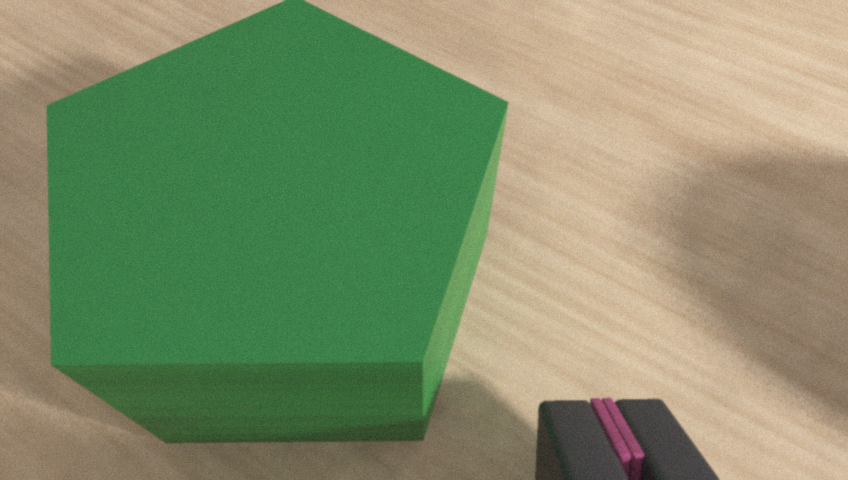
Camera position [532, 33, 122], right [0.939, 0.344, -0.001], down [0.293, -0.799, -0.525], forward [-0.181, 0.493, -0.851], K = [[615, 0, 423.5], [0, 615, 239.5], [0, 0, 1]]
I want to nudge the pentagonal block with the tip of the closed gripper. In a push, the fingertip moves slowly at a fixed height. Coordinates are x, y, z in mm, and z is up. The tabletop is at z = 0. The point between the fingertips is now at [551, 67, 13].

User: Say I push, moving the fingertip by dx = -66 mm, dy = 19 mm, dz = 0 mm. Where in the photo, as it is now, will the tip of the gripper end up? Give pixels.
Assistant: [298, 244]

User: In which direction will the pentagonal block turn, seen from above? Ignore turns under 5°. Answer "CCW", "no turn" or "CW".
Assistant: no turn

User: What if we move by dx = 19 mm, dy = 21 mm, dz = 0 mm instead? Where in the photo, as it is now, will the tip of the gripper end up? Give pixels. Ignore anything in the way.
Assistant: [719, 372]

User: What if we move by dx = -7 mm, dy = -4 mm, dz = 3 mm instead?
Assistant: [552, 449]

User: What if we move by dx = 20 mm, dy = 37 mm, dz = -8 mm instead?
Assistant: [718, 317]
